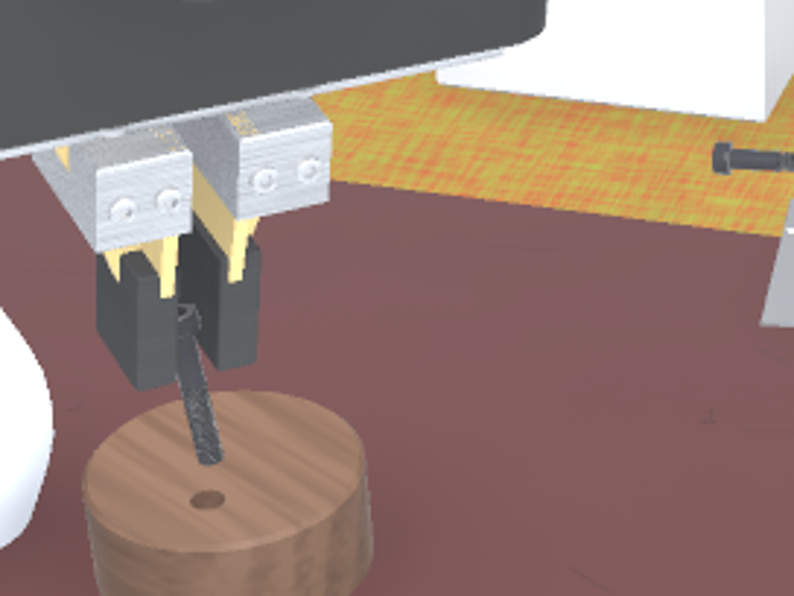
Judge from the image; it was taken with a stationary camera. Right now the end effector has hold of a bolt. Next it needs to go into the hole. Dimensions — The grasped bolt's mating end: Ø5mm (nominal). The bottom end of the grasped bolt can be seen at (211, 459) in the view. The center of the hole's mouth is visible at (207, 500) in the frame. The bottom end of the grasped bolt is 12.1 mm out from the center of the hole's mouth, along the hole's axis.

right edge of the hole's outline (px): (225, 497)
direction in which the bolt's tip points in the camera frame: [0.13, 0.86, 0.49]
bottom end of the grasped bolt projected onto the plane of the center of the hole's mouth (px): (218, 513)

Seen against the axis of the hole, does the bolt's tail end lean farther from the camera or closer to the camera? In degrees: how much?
3° farther

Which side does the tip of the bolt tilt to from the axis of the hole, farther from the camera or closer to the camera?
closer

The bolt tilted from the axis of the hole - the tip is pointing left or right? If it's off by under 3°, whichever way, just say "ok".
right

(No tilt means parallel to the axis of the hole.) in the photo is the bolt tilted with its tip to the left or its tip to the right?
right

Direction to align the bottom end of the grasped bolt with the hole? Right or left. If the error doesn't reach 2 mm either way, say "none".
none

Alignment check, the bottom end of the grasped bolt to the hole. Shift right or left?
left

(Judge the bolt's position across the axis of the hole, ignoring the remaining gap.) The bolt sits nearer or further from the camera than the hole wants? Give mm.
Nearer, 4.7 mm.

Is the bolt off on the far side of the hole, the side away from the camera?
No
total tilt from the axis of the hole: 6°
